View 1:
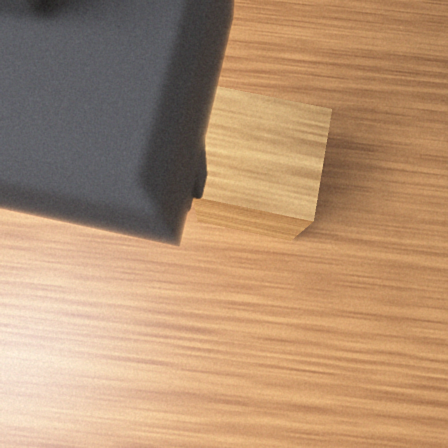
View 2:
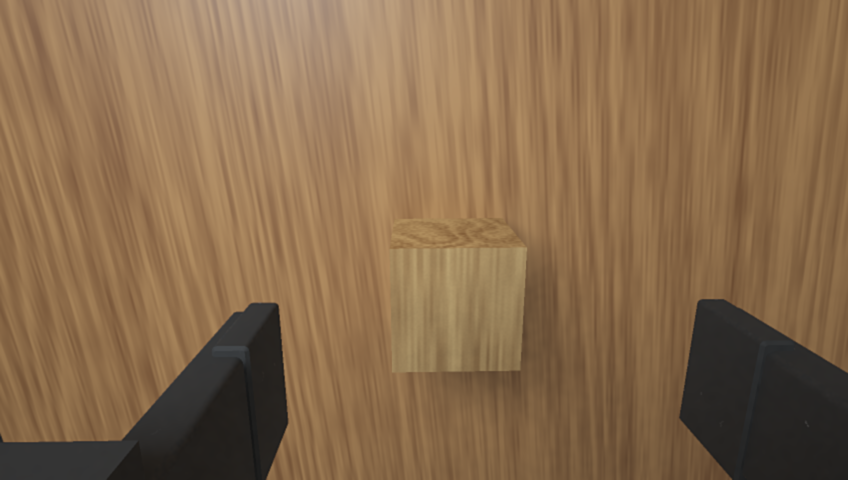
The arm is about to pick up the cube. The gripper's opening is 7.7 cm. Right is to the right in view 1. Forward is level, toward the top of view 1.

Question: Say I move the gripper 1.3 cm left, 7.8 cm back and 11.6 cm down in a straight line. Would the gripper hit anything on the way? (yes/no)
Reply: yes
